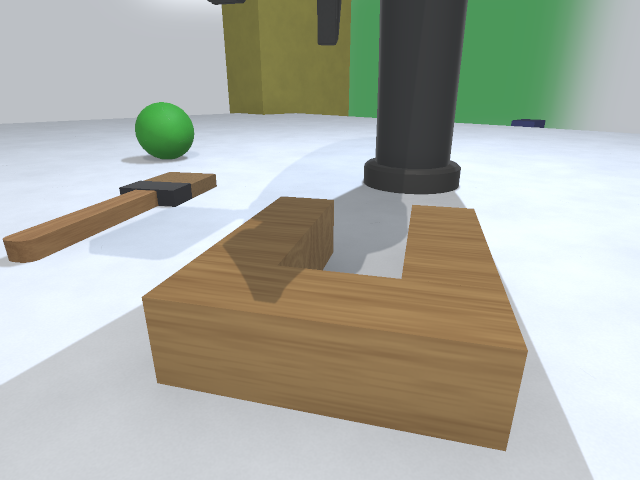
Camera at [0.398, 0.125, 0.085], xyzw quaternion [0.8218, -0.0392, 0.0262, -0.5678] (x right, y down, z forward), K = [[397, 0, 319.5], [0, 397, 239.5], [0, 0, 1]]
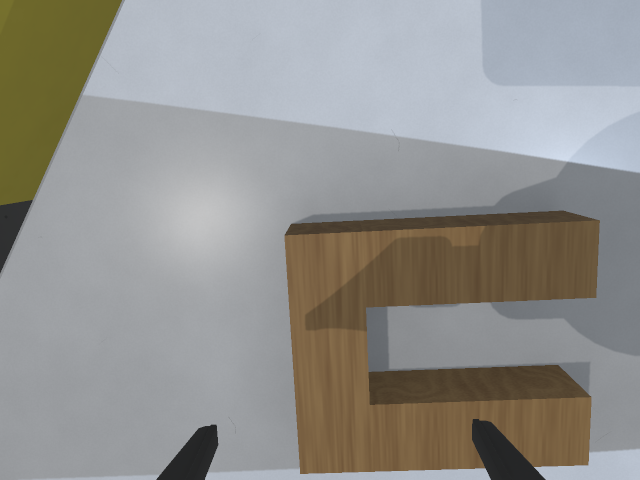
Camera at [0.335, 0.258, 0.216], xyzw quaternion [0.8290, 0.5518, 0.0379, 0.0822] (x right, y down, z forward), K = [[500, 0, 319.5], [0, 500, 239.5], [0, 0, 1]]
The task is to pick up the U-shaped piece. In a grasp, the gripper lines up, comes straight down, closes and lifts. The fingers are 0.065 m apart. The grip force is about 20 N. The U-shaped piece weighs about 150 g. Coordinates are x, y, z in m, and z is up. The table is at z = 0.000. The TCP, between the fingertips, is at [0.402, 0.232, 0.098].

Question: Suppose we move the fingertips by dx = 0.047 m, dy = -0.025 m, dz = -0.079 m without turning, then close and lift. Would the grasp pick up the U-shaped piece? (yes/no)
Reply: no
